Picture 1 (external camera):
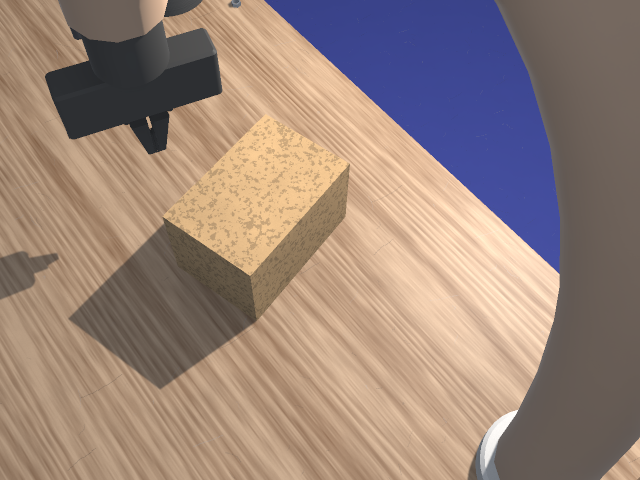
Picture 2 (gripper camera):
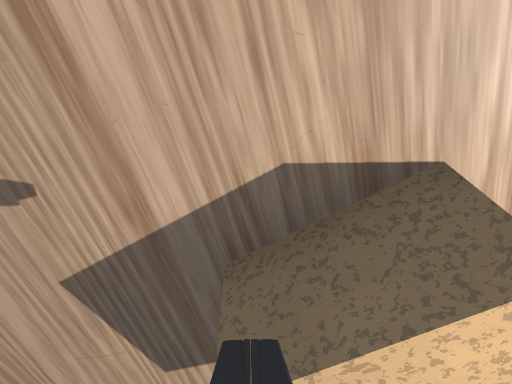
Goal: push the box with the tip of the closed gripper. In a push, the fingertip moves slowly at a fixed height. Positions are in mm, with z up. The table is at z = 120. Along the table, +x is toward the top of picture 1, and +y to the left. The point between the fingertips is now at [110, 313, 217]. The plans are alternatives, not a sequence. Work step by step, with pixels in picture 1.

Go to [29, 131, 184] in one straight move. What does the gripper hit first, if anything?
Path of the gripper's tip: [156, 149] to [376, 255]
Height above the table: 97 mm to 64 mm
After 80 mm, a finger hits the box at [242, 188].
Answer: The box

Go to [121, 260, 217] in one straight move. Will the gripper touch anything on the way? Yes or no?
Path of the gripper's tip: [156, 149] to [222, 140]
Height above the table: 97 mm to 97 mm
Nothing is in the way.
Answer: No

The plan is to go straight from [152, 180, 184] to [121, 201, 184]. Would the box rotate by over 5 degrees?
Center of mass: [261, 216]
Path: [316, 136] to [292, 164]
The line of the push goes through the center of mass.
That leaves almost no lever to turn it.
Answer: No

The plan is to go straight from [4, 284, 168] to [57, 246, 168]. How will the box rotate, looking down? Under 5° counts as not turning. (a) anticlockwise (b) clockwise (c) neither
Center of mass: [261, 216]
Path: [188, 290] to [239, 235]
The line of the push goes through the center of mass.
That leaves almost no lever to turn it.
Answer: c

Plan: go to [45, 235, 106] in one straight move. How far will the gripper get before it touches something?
Path of the gripper's tip: [156, 149] to [256, 281]
Height above the table: 97 mm to -14 mm
After 45 mm, a finger hits the box at [198, 180].
Answer: About 45 mm
